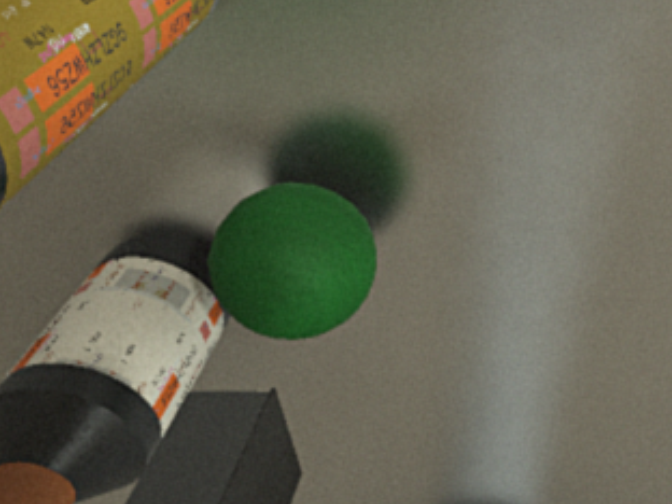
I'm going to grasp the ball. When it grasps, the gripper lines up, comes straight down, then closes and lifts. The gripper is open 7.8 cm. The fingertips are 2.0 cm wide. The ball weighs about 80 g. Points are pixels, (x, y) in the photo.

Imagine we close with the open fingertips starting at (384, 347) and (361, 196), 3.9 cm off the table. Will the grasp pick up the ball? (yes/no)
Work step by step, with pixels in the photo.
Way in: clear.
The fingers overlap it by 1.5 cm from their tips.
They meet a corner or a slope.
That's too steep for friction to hold.
Answer: no
